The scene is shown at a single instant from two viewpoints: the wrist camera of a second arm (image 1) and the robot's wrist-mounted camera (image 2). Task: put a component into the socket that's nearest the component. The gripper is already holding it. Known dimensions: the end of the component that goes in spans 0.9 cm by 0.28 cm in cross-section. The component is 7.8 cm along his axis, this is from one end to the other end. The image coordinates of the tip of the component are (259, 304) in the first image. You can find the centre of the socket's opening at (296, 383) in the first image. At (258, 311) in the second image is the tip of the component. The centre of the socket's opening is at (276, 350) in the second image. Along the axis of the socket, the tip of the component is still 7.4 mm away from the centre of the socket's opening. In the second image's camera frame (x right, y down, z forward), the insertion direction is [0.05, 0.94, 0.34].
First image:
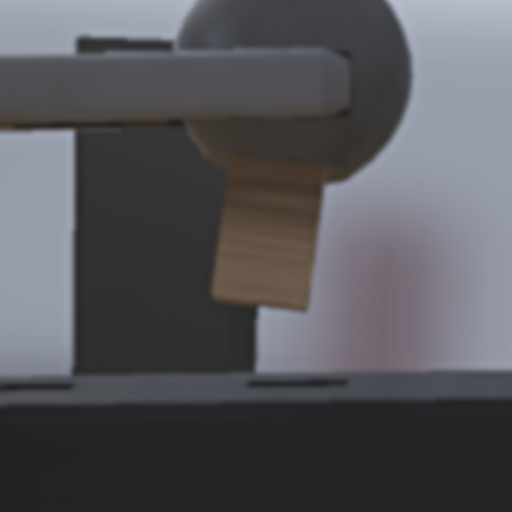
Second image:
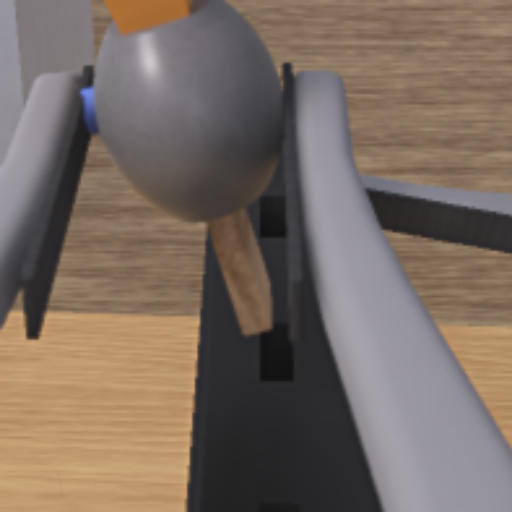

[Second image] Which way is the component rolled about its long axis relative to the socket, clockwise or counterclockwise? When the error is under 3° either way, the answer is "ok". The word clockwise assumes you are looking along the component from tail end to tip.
ok
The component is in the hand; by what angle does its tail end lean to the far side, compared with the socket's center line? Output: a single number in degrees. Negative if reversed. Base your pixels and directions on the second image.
8
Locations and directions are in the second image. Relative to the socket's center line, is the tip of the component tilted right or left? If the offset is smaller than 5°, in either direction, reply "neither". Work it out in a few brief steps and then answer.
Tip at (258, 311)
30 mm back along its center line: (167, 34)
If it were straight, that would be at (251, 37)
The difference has a component of 86.5 px left
At about 10.58 px/mm, that's 86.5 / 10.58 = 8.2 mm
Its tail end leans asin(8.2 / 30) = 16° that way, so its tip points right
Answer: right
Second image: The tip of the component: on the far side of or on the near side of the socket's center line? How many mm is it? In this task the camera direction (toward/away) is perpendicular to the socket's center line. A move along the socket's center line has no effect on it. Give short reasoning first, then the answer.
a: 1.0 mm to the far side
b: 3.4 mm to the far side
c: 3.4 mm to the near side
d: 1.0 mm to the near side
The second image: tip at (258, 311), socket at (276, 350)
The first image: tip at (259, 304), socket at (296, 383)
Let g be the gap along the axis, d the offset away from the second image's camera, and s the offset to the right in the second image
s ≈ -1.8 mm
In the second image it looks 3.8 mm out along the axis: 0.8 g + 0.61 d = 3.8
In the first image it looks -3.2 mm across the axis (right is positive): 0.99 d - 0.11 s = -3.2
Solving: g = 7.4 mm, d = -3.4 mm
Answer: c
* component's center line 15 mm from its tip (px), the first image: (281, 151)
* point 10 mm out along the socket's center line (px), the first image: (293, 277)
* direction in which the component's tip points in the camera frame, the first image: [-0.13, 0.99, -0.10]
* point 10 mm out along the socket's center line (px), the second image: (274, 269)
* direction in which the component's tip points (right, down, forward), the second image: [0.31, 0.94, 0.18]
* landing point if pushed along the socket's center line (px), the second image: (259, 372)
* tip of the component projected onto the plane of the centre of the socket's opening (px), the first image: (262, 381)
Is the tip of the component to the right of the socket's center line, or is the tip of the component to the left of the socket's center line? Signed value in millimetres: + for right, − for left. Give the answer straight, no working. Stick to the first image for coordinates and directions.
-3.2
